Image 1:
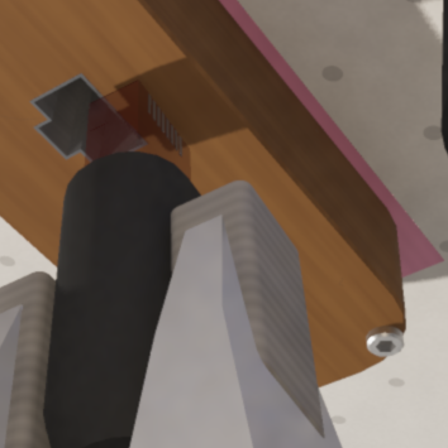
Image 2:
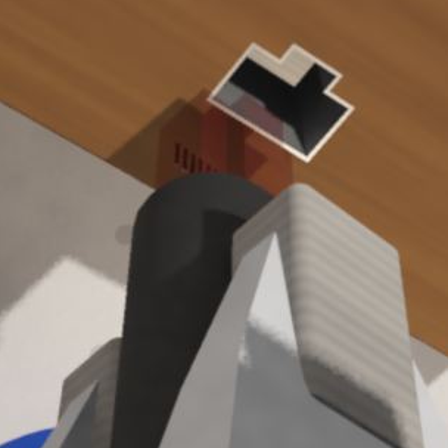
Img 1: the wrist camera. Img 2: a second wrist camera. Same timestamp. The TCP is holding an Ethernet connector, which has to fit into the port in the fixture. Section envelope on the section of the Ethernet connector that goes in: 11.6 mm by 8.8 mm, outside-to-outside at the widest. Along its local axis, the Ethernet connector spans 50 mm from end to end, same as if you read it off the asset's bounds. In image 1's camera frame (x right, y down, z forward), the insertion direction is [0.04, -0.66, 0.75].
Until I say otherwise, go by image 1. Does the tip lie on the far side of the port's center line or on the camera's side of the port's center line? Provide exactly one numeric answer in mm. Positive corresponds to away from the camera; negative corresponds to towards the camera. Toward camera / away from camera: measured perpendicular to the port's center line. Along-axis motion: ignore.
-2.2

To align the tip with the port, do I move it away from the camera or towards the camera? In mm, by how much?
2.2 mm away

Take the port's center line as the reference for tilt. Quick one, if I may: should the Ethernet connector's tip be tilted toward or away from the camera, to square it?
Toward

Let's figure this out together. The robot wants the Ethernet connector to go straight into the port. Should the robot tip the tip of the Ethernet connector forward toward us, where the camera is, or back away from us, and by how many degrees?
Forward toward us, 5 degrees.

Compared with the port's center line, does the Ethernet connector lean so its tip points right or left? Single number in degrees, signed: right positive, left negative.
-4

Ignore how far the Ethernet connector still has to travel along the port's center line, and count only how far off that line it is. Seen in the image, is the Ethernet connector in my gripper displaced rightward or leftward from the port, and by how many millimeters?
Rightward, 5.9 mm

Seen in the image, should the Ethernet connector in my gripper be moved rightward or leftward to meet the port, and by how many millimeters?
Leftward, 5.9 mm

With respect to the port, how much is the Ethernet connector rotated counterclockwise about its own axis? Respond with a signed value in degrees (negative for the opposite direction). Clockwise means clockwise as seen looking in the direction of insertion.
-5
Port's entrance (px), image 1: [89, 122]
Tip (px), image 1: [140, 125]
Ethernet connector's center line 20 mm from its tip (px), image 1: [138, 241]
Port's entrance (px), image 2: [280, 103]
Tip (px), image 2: [226, 139]
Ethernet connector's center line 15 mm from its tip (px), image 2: [224, 237]
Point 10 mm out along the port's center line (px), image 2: [289, 156]
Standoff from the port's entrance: 1.5 mm
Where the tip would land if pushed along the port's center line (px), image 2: [225, 131]
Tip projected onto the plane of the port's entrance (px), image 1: [141, 117]
